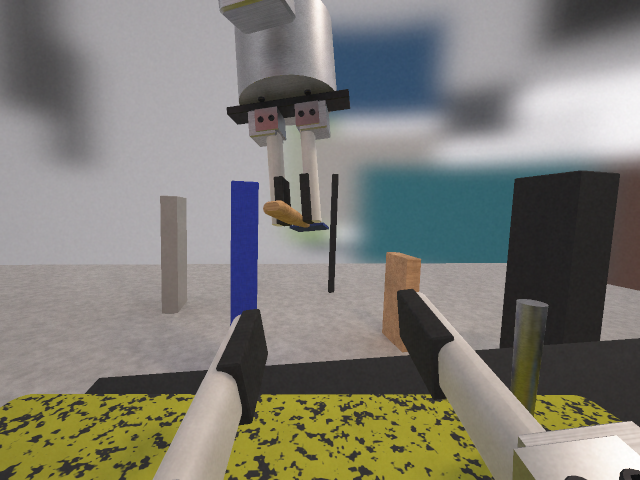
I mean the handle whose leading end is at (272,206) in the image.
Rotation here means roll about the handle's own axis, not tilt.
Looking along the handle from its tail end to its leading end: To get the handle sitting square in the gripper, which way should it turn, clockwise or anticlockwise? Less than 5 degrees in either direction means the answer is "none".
none
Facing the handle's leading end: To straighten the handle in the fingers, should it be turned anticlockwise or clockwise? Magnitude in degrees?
0 degrees
